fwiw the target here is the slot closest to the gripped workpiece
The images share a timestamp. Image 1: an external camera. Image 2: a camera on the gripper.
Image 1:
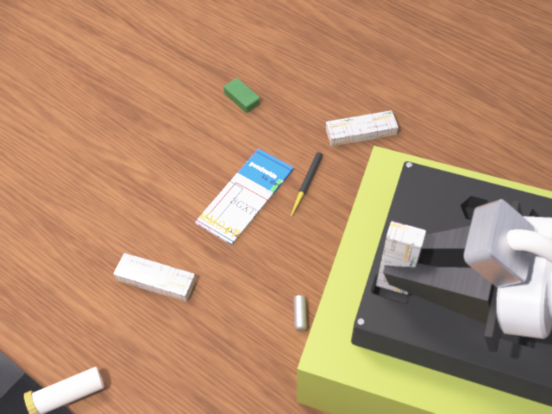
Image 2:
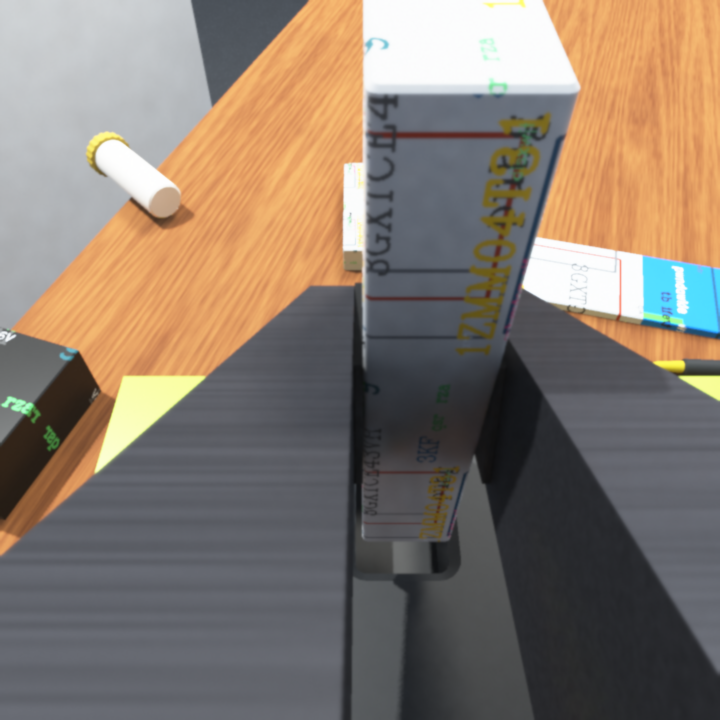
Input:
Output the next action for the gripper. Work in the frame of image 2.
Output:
It's lined up and straight, so guide it straight in.

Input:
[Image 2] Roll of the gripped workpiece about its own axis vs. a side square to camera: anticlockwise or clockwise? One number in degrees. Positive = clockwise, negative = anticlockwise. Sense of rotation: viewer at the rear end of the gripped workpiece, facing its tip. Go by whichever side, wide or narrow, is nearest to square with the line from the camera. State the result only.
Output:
-8
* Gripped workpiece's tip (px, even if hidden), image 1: (393, 282)
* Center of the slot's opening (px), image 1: (391, 288)
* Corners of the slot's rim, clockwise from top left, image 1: (377, 274), (411, 284), (406, 302), (372, 292)
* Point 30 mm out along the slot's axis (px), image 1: (396, 271)
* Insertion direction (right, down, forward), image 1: [0.02, 0.54, 0.84]
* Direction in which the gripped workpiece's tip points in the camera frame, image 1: [0.02, 0.54, 0.84]
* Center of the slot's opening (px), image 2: (399, 495)
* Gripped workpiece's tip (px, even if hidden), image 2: (402, 472)
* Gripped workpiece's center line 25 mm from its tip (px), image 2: (411, 393)
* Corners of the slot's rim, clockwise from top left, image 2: (355, 432), (438, 432), (451, 569), (354, 569)
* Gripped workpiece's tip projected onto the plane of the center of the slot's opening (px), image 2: (399, 498)
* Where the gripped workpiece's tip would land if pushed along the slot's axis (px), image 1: (392, 288)
